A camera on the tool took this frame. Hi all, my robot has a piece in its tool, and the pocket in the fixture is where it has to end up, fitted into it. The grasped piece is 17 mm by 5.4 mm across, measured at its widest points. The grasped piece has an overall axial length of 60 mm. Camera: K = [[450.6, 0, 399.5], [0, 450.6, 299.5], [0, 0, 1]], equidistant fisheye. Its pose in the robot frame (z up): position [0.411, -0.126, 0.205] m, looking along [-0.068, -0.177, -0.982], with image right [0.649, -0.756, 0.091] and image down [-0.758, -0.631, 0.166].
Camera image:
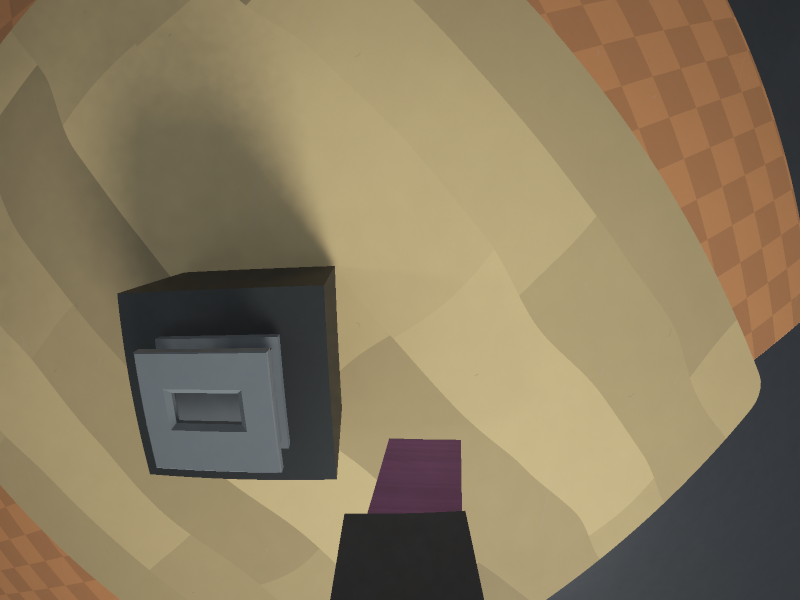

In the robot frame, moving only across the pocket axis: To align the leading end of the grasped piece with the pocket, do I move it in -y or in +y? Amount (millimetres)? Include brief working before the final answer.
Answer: Move right ≈ -59.0 mm, along [0.40, -0.92, 0.00]
Move away from the camera ≈ 18.4 mm, along [-0.92, -0.40, 0.00]
y: -59.0 × -0.92 + 18.4 × -0.4 = 46.9 mm
So: +y, 46.9 mm
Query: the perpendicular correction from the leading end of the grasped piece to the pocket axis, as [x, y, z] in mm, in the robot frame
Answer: [-40.4, 46.8, 0.0]
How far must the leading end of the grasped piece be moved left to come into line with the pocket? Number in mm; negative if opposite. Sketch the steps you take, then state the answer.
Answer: Leading end at (425, 447), pocket at (204, 411)
Gap along the axis ≈ 23.4 mm
Pushed straight in, it lands at (413, 409)
Its miss has a component of 205.8 px right
Scale that way ≈ 3.49 px/mm
Offset = 205.8 / 3.49 = 59.0 mm
So: 59.0
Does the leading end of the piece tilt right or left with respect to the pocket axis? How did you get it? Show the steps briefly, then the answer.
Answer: Leading end at (425, 447)
20 mm back along its center line: (418, 495)
If it were straight, that would be at (439, 493)
The difference has a component of 17.7 px left
At about 4.75 px/mm, that's 17.7 / 4.75 = 3.7 mm
Its back end leans asin(3.7 / 20) = 11° that way, so its leading end points right
So: right
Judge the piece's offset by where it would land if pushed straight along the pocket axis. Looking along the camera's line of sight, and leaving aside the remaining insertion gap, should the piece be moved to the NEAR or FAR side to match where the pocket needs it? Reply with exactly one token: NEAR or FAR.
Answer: FAR
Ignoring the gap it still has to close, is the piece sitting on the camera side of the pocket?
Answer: Yes
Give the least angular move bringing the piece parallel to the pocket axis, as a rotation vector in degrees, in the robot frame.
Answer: [8, 9, 0]
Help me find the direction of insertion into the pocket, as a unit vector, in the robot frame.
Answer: [0.00, 0.00, -1.00]
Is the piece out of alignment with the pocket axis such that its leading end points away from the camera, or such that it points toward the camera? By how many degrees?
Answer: toward, 5°
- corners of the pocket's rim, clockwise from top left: (169, 394), (236, 395), (240, 426), (174, 425)
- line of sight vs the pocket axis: 31°
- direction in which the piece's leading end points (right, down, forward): [0.11, -0.19, 0.98]
